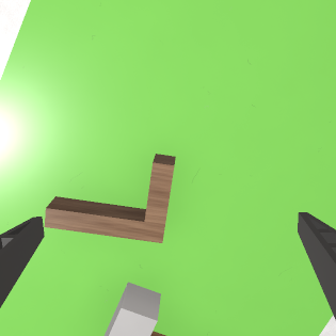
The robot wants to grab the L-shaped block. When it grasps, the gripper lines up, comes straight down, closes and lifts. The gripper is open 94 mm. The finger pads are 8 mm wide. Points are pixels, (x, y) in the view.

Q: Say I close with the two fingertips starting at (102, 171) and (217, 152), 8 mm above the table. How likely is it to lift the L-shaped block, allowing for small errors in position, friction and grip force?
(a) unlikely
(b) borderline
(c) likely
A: c
